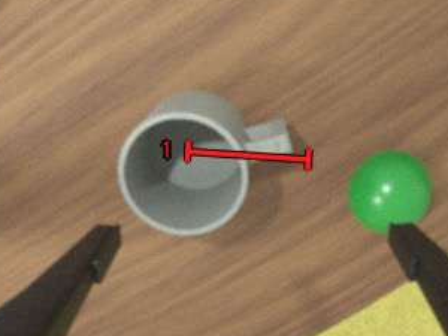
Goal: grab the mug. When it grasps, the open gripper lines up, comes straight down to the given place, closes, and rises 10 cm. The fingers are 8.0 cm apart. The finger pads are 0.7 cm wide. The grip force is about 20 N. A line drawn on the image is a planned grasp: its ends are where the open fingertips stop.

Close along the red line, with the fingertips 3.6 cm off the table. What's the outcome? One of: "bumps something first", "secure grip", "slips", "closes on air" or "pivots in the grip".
secure grip
